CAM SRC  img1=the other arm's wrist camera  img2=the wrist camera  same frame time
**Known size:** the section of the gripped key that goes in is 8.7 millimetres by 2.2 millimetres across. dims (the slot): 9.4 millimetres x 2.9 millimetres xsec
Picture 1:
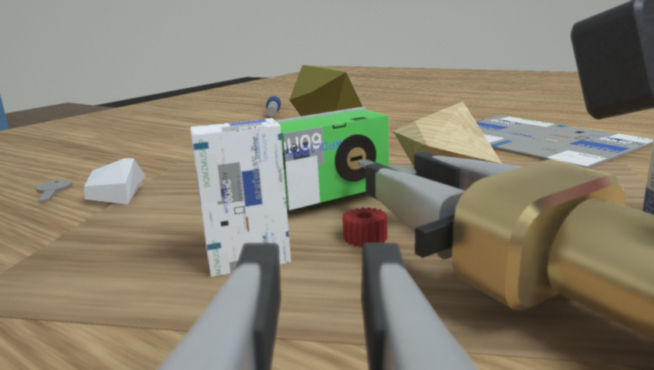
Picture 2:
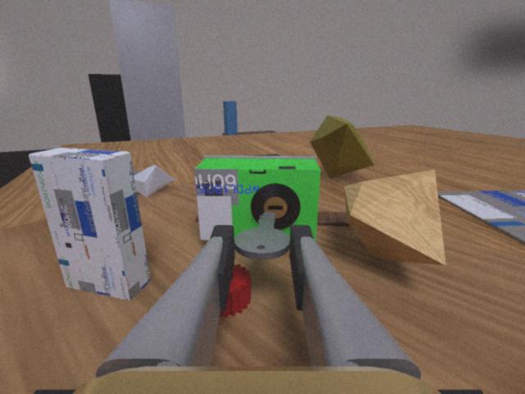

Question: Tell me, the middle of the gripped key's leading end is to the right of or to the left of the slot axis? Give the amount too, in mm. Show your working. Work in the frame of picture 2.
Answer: Tip at (268, 213), slot at (275, 207)
Gap along the axis ≈ 10.7 mm
Pushed straight in, it lands at (268, 206)
Its miss has a component of 6.9 px left
Scale that way ≈ 1.58 px/mm
Offset = 6.9 / 1.58 = 4.4 mm
Final answer: 4.4 mm left

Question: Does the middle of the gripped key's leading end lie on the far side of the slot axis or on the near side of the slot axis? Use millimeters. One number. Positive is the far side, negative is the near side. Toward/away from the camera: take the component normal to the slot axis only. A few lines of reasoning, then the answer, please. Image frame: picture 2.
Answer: Picture 2: tip at (268, 213), slot at (275, 207)
Picture 1: tip at (359, 162), slot at (356, 158)
Let g be the gap along the axis, d the offset away from picture 2's camera, and s the offset to the right in picture 2
s ≈ -4.4 mm
In picture 2 it looks 3.4 mm out along the axis: 0.38 g + 0.92 d + 0.03 s = 3.4
In picture 1 it looks 2.8 mm out along the axis: 0.58 g + 0.36 d + 0.73 s = 2.8
Solving: g = 10.7 mm, d = -0.6 mm
Final answer: -0.6

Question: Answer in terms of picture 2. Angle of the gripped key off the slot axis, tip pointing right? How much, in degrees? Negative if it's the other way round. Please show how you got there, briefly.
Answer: Tip at (268, 213)
50 mm back along its center line: (259, 256)
If it were straight, that would be at (264, 259)
The difference has a component of 4.8 px left
At about 2.31 px/mm, that's 4.8 / 2.31 = 2.1 mm
Its back end leans asin(2.1 / 50) = 2° that way, so its tip points right
Final answer: 2

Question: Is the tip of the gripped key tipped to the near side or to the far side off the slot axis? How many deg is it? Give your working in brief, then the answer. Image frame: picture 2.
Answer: If it were straight, the gripped key would be seen about 24° from end-on
It's seen about 22° from end-on
Its back end leans 24 - 22 = 2° to the near side, so its tip points to the far side
Final answer: 2 degrees to the far side
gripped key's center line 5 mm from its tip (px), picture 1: (363, 163)
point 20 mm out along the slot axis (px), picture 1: (373, 165)
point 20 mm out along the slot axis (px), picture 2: (275, 221)
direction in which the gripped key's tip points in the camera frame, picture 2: [0.08, -0.31, 0.95]
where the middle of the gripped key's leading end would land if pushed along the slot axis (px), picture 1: (350, 158)

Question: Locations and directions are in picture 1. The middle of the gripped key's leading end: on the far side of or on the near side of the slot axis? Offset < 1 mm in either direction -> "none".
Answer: near side

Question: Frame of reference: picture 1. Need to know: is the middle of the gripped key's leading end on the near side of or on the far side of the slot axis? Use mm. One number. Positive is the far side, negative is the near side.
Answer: -4.2
